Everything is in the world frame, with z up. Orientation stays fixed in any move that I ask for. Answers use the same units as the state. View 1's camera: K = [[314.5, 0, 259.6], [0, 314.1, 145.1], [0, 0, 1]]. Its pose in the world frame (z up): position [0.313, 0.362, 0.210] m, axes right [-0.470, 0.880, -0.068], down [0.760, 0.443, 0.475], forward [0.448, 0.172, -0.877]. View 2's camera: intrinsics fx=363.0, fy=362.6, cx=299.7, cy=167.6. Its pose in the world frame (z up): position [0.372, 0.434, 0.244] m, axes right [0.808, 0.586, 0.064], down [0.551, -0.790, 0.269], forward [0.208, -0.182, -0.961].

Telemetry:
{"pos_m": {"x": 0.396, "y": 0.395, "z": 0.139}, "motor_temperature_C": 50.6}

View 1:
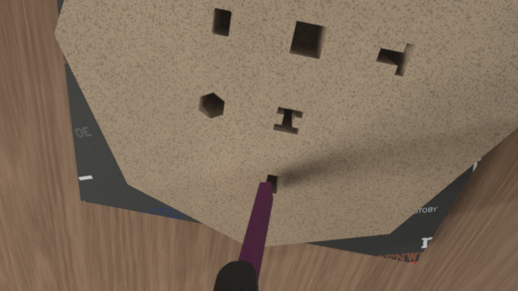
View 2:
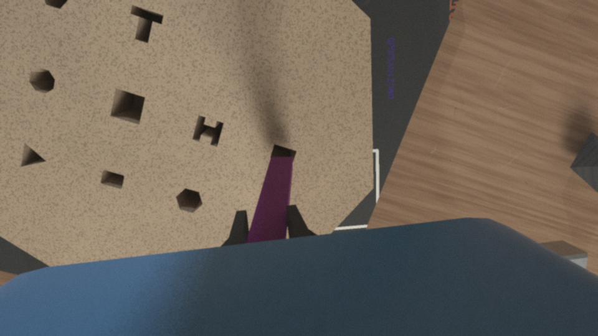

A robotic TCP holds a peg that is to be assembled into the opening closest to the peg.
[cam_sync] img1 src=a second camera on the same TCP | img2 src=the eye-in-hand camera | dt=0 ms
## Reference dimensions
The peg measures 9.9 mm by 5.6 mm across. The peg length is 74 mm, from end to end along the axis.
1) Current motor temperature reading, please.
50.6 C

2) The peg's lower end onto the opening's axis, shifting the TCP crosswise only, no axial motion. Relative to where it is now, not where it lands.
{"x": -0.001, "y": 0.003, "z": 0.000}
